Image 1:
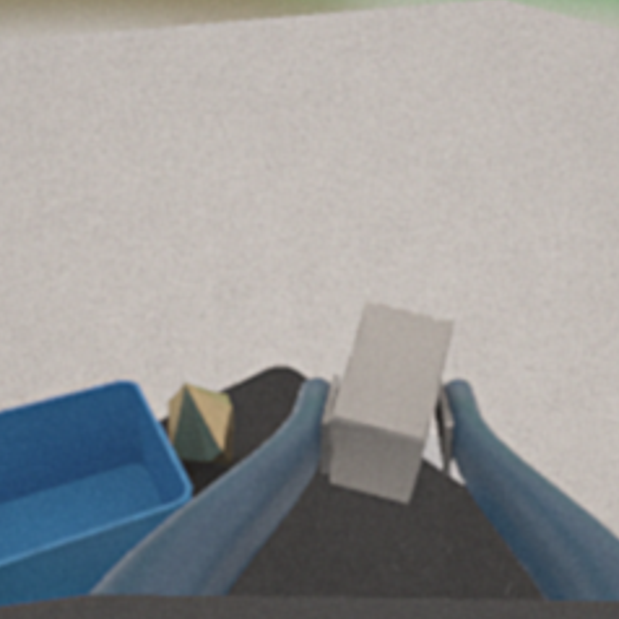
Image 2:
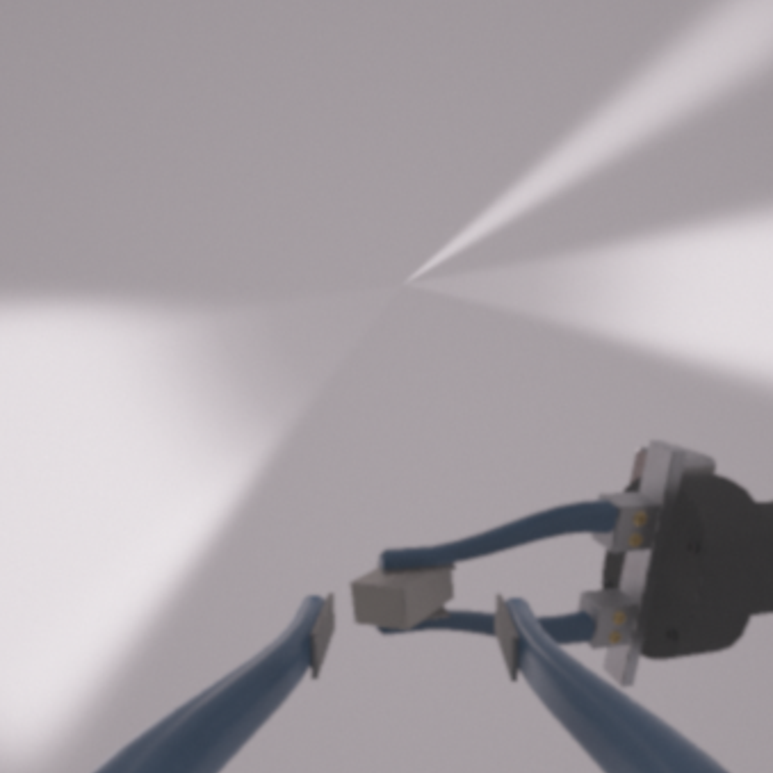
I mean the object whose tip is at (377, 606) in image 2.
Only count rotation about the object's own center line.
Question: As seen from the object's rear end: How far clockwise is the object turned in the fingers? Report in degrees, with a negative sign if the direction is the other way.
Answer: 14

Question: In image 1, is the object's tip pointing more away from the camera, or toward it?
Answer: away

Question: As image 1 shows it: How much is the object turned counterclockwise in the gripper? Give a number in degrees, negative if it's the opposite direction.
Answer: -14

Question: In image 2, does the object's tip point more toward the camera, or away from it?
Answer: toward
